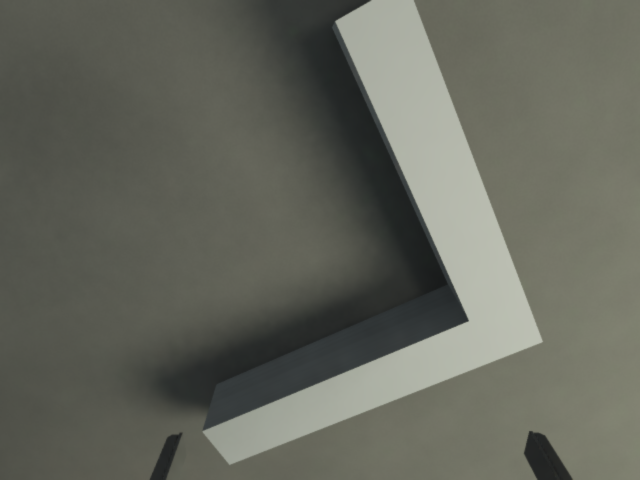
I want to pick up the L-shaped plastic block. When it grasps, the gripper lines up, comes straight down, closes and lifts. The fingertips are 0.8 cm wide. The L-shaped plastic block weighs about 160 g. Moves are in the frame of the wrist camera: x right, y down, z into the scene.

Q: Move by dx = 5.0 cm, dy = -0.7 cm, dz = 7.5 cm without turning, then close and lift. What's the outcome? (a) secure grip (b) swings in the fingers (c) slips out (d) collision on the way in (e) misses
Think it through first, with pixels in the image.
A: Open fingertips: [354, 346] and [558, 346]
Their height above the table: 1.8 cm
Way in: a finger hits the L-shaped plastic block at [356, 367].
Answer: d
